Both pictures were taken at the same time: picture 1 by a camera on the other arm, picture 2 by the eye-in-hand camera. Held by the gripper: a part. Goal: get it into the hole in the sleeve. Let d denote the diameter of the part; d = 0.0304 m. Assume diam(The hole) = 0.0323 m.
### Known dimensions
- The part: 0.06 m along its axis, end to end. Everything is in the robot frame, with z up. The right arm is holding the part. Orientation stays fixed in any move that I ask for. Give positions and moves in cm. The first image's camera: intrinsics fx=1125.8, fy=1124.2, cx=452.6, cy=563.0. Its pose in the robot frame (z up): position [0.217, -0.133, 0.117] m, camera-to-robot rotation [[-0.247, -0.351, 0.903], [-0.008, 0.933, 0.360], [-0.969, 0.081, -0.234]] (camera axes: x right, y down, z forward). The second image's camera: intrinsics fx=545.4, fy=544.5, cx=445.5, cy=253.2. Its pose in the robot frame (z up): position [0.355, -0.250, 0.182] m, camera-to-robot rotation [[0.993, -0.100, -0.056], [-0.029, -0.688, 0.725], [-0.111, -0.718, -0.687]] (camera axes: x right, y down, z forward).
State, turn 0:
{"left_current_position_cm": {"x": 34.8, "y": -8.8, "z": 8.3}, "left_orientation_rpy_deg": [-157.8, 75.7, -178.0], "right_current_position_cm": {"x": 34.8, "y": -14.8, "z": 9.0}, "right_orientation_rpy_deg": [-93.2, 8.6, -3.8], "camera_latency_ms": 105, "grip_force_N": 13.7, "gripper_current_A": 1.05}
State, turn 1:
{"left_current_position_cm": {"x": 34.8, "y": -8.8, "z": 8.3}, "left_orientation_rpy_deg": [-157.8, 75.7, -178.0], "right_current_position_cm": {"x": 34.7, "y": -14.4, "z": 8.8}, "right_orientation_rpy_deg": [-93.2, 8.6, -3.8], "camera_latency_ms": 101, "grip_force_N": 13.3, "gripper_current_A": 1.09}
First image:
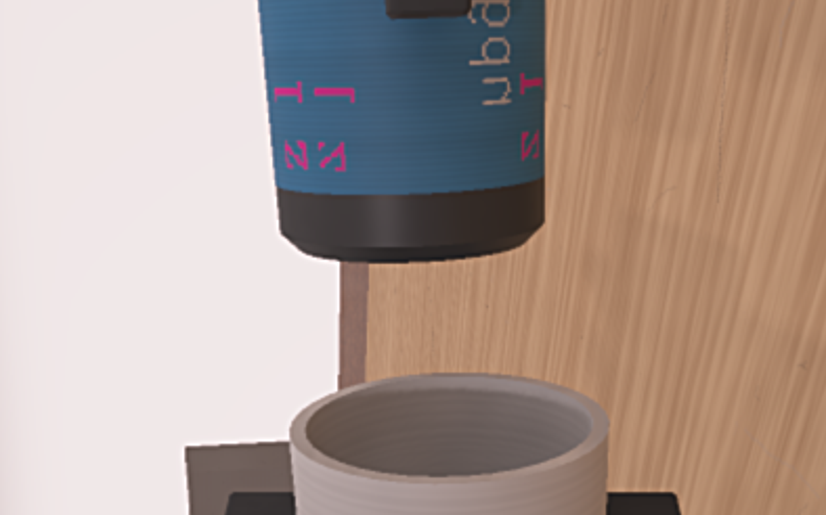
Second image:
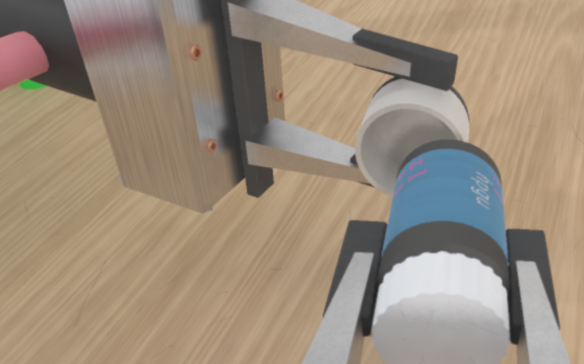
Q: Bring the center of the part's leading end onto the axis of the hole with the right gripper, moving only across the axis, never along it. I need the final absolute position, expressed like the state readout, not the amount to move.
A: {"x": 33.3, "y": -14.3, "z": 8.8}
